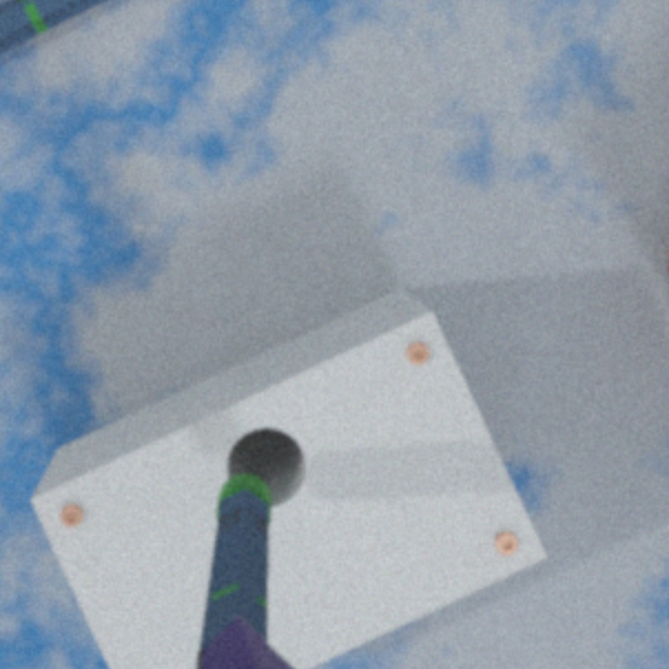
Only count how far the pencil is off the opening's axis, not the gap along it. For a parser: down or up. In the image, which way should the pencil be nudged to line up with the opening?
up
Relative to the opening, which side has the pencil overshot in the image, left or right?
Left
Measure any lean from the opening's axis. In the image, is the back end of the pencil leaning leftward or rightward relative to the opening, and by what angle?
Leftward, 2°
